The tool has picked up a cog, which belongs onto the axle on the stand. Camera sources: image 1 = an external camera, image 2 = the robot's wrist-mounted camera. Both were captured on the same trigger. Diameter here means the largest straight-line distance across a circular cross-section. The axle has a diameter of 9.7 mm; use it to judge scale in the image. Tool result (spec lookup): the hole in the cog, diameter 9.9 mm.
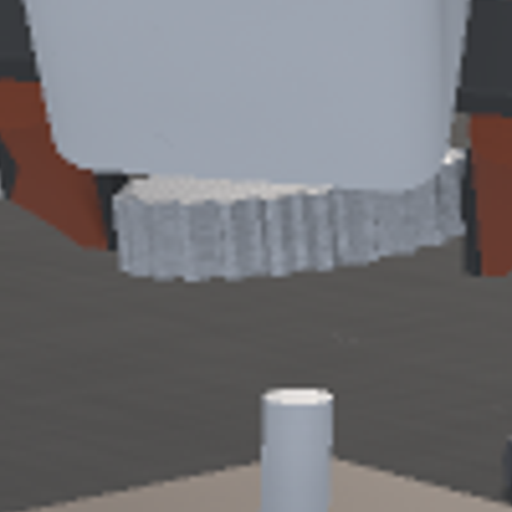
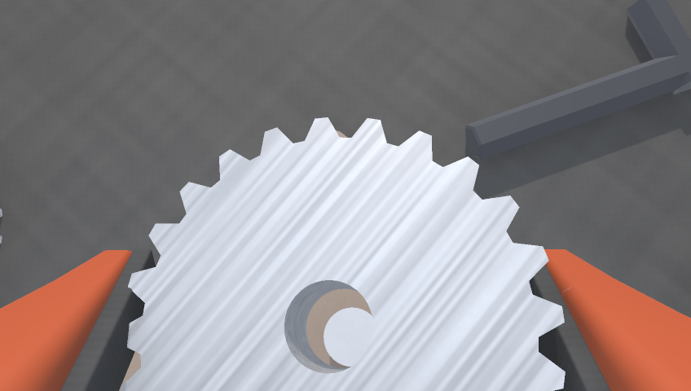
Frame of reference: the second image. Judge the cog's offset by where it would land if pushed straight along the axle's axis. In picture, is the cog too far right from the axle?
No

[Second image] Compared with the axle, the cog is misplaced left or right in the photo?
Left

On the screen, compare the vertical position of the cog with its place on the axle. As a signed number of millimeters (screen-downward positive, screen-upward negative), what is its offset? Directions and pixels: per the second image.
-1.1 mm

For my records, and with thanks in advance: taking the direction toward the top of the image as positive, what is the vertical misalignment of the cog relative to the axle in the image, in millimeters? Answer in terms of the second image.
+1.1 mm

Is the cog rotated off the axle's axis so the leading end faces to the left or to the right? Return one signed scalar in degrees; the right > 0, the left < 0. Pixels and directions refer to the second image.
+8
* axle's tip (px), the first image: [299, 396]
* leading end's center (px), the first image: [298, 244]
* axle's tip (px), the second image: [352, 336]
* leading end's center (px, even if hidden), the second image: [343, 327]
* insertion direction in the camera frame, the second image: [0.01, 0.26, 0.97]
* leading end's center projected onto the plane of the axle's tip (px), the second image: [345, 329]
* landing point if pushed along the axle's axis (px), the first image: [292, 394]
